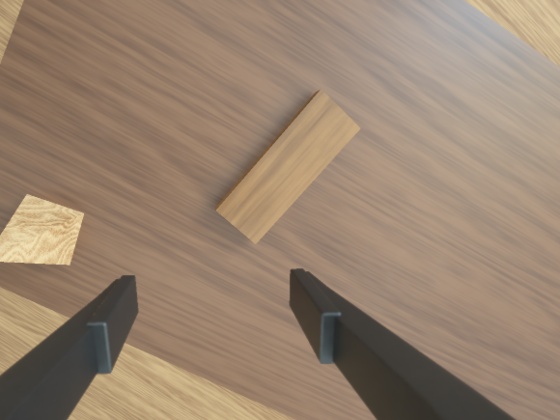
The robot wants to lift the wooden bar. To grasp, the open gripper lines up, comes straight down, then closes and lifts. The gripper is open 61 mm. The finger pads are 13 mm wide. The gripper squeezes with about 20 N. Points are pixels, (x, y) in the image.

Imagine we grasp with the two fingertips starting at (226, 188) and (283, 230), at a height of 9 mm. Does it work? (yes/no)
yes
